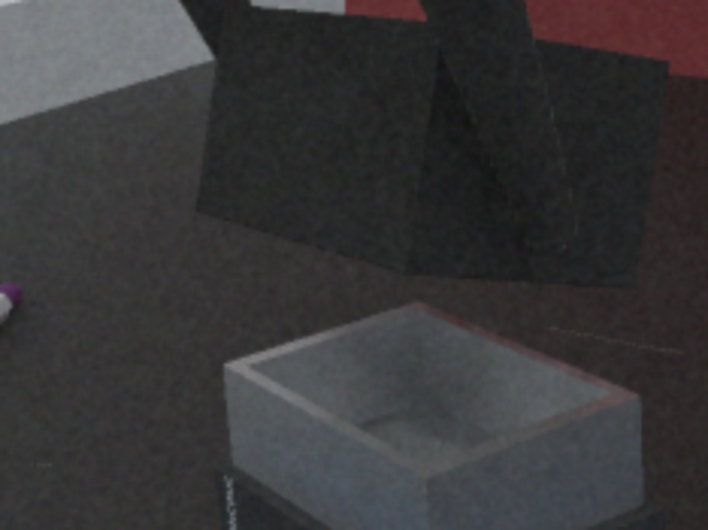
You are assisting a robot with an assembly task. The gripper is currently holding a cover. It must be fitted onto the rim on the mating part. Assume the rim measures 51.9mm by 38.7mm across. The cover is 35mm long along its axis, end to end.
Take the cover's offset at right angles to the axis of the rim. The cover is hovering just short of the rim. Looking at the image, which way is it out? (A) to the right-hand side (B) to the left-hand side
B
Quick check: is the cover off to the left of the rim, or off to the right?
It's off to the left.
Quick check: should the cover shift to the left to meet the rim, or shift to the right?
It should shift to the right.
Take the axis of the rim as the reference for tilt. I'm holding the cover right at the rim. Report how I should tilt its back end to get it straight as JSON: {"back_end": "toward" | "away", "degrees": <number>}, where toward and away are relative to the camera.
{"back_end": "toward", "degrees": 14}
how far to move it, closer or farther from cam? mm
closer, 18.0 mm
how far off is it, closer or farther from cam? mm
farther, 18.0 mm
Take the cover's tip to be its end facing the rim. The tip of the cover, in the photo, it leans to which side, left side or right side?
left
